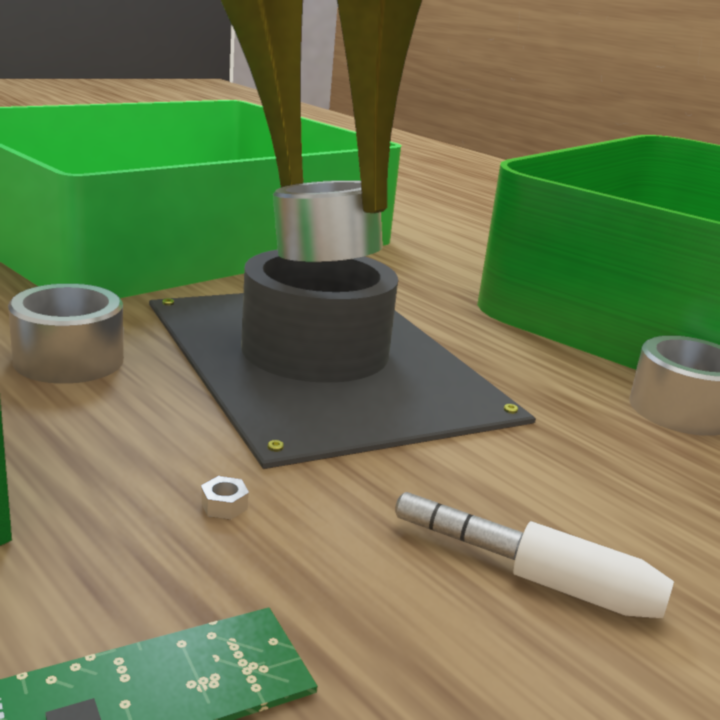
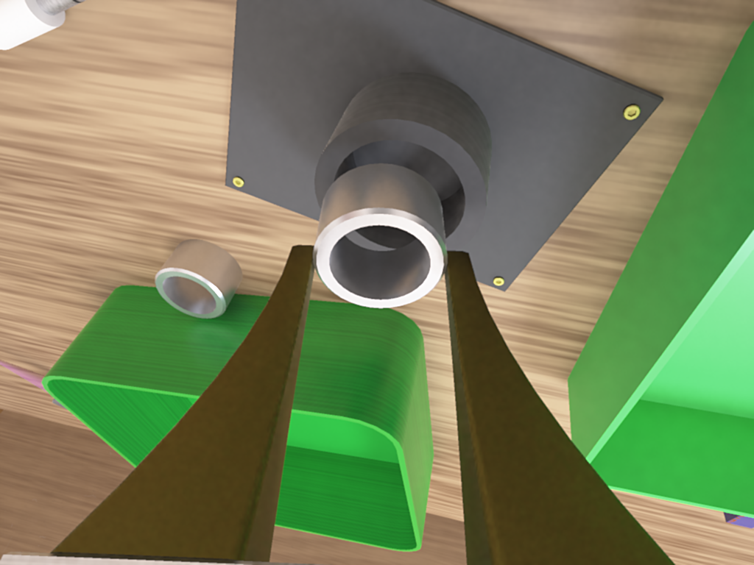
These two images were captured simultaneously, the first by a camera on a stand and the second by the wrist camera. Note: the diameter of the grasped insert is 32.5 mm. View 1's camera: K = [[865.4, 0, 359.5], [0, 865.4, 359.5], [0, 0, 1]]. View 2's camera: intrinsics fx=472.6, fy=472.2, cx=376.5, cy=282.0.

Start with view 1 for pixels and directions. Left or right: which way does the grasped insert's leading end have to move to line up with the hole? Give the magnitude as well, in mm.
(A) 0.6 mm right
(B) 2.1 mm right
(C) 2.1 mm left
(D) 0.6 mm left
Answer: C
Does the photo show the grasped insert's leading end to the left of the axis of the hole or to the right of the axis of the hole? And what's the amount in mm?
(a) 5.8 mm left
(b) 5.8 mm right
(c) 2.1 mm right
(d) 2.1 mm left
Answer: c
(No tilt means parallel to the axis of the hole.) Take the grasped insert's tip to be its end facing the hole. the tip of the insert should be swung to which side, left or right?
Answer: left
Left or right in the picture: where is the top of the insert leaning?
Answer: Left
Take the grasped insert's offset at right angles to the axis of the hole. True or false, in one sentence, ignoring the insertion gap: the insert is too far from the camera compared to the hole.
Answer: False, it is not too far from the camera.
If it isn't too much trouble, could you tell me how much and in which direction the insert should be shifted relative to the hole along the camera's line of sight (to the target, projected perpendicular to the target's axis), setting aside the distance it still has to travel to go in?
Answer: 2.1 mm away from the camera
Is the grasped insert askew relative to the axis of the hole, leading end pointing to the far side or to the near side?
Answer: near side
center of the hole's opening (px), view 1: (322, 271)
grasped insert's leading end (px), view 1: (330, 250)
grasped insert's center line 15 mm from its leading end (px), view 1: (326, 201)
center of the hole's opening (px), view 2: (397, 200)
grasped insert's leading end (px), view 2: (381, 216)
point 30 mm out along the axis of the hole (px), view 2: (374, 276)
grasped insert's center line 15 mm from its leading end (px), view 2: (380, 253)
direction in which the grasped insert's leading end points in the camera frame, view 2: [0.03, -0.71, 0.71]
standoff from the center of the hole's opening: 7.9 mm
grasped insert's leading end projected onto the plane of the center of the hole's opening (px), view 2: (387, 199)
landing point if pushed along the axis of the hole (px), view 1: (328, 274)
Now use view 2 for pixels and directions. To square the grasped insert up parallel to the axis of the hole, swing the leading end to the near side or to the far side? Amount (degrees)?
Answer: near side, 5°
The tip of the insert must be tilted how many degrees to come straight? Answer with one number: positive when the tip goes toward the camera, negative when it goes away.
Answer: +5°
